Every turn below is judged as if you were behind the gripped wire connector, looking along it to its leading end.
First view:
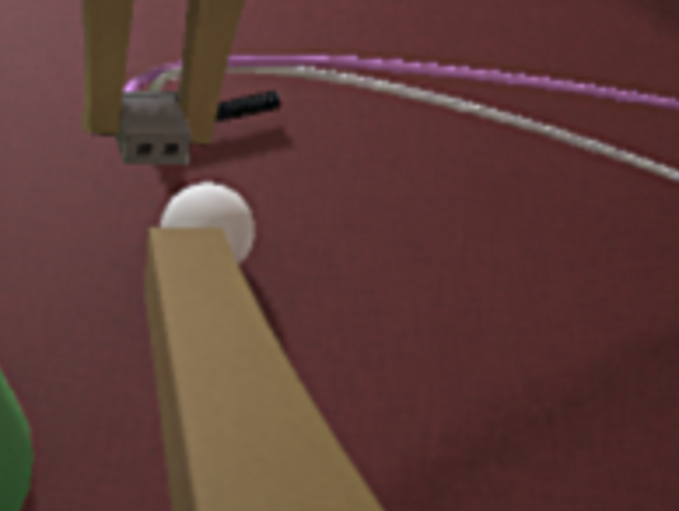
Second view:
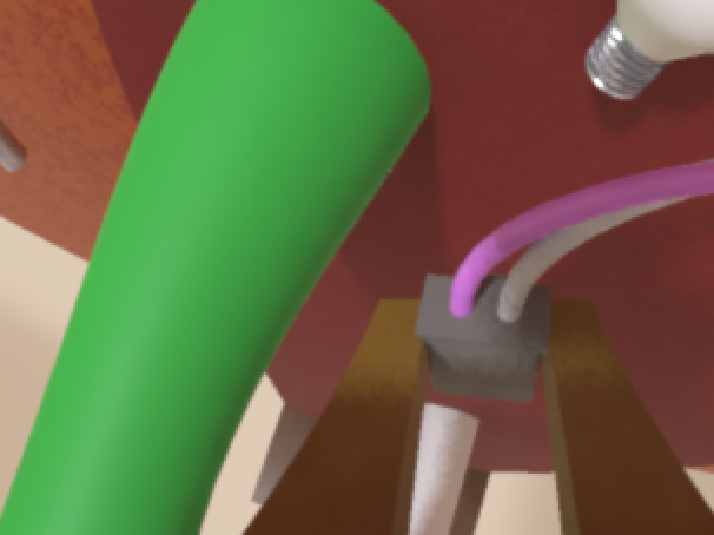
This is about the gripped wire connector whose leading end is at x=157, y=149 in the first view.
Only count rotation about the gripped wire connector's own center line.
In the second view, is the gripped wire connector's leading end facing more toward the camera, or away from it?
Away

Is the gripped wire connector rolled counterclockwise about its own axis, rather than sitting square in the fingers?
No
